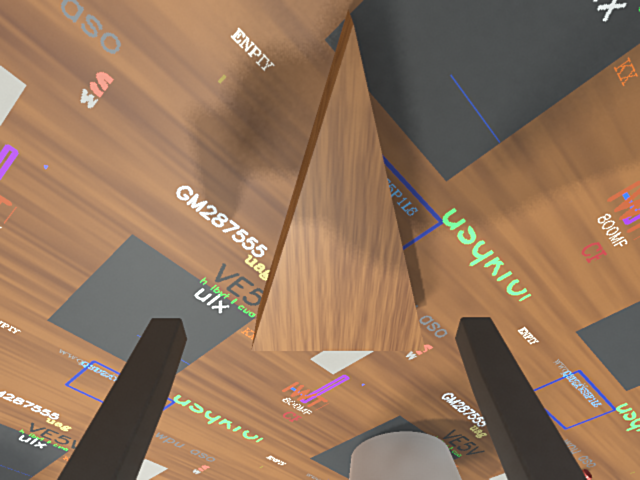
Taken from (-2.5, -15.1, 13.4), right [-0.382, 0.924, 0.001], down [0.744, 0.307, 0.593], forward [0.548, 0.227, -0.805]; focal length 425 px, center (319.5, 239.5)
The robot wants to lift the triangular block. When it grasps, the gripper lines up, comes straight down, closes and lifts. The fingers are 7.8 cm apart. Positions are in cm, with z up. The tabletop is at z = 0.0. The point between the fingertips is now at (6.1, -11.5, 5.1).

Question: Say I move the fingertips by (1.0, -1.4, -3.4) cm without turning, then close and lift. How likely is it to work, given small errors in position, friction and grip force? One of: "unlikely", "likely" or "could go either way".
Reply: unlikely

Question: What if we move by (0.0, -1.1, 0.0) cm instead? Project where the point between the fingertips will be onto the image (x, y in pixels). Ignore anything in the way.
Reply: (284, 318)

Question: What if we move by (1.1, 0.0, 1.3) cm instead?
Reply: (305, 390)

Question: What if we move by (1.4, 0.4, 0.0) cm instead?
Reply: (314, 361)
